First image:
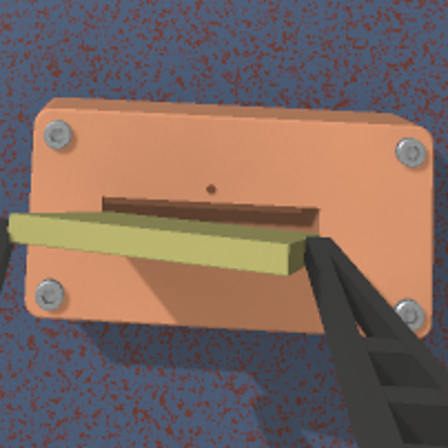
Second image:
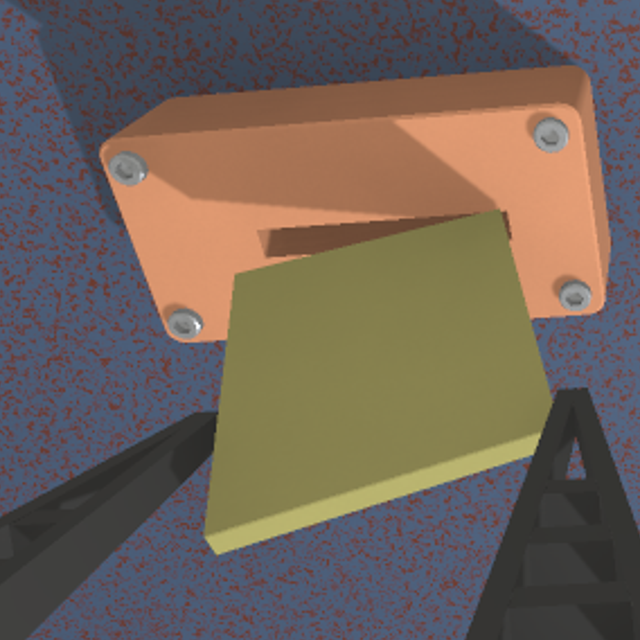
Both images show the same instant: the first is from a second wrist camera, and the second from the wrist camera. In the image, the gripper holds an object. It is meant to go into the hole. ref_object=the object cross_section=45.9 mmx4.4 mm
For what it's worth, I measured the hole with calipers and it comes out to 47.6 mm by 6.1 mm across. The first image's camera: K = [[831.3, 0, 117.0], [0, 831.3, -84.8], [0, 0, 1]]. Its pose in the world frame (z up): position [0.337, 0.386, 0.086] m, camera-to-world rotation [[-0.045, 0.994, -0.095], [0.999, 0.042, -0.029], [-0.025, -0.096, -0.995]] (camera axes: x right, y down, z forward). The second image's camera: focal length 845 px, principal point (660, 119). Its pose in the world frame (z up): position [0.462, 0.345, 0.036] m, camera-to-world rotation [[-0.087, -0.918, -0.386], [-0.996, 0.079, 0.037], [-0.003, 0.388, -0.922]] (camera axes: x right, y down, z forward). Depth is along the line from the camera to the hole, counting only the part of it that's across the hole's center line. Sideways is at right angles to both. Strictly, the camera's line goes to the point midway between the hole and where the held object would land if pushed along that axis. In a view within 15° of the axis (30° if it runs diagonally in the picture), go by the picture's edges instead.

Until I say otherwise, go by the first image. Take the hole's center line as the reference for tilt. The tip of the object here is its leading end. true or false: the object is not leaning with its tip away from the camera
false

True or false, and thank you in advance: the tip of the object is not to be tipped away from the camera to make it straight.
True

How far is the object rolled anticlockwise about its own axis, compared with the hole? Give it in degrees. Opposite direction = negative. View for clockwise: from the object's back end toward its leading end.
0

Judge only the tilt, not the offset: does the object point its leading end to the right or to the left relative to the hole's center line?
Right

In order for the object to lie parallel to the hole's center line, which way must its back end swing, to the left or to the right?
Right

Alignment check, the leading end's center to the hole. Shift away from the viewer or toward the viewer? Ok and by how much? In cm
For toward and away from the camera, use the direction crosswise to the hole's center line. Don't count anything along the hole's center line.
Toward, 0.11 cm
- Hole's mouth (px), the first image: (210, 216)
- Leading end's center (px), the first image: (208, 233)
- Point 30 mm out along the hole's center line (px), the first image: (224, 260)
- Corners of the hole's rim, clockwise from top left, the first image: (102, 196), (319, 208), (319, 237), (100, 225)
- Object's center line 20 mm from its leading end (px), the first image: (185, 236)
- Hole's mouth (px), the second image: (384, 234)
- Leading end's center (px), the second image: (375, 248)
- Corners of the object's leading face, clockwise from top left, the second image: (234, 273), (499, 207), (503, 225), (243, 291)
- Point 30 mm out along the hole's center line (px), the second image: (326, 333)
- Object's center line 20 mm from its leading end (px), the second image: (381, 329)
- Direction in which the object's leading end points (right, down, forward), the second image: [-0.32, -0.53, 0.79]
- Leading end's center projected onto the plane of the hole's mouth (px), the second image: (387, 227)
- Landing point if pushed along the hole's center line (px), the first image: (205, 223)

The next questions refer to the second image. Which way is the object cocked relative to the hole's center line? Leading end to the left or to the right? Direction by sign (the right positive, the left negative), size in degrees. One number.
-22
